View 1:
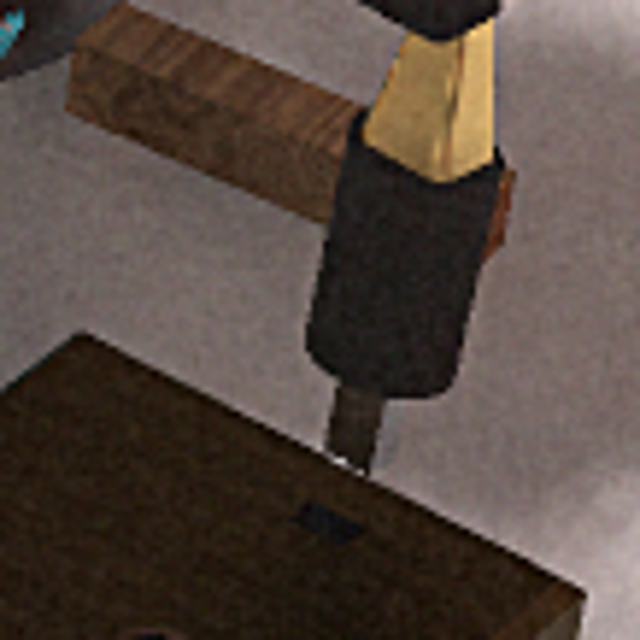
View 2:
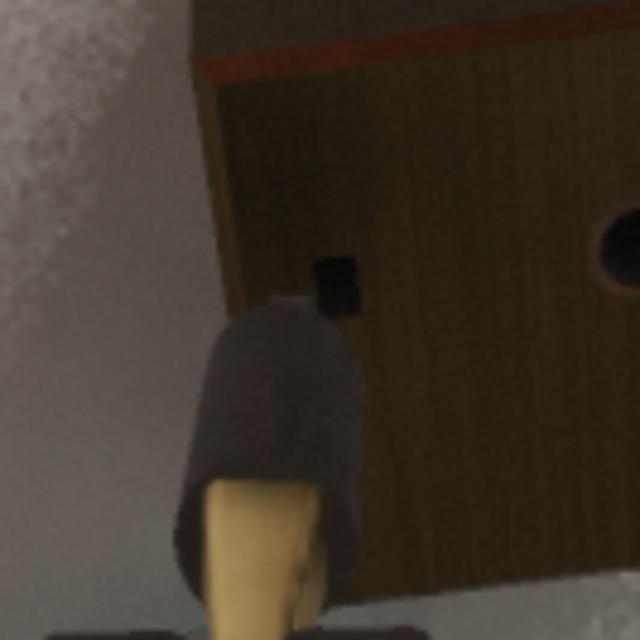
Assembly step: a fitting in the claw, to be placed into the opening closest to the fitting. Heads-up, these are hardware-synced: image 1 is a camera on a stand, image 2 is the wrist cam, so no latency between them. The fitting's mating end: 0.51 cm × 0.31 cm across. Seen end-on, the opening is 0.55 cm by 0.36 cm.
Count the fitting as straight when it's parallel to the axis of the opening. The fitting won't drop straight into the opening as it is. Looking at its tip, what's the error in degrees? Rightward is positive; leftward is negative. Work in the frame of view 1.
-2°
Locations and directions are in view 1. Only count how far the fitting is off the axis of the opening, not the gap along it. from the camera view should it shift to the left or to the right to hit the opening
to the left
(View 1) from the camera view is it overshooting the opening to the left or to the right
to the right
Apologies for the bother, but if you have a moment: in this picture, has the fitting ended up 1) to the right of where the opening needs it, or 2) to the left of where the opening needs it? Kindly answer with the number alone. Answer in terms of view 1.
1
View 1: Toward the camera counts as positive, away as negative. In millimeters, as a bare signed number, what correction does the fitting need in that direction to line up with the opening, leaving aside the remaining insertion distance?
4
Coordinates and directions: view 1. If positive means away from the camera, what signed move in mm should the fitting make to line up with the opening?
-4 mm
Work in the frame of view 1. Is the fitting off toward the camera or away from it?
away
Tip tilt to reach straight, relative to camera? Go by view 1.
5° away from the camera.
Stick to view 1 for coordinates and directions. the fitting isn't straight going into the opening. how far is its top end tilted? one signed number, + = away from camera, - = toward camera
+5°
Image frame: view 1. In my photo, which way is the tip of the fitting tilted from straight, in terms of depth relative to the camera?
Toward the camera
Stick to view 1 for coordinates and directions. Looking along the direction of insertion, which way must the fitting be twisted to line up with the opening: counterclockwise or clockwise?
counterclockwise
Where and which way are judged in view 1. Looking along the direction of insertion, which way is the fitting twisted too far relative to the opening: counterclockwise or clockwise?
clockwise
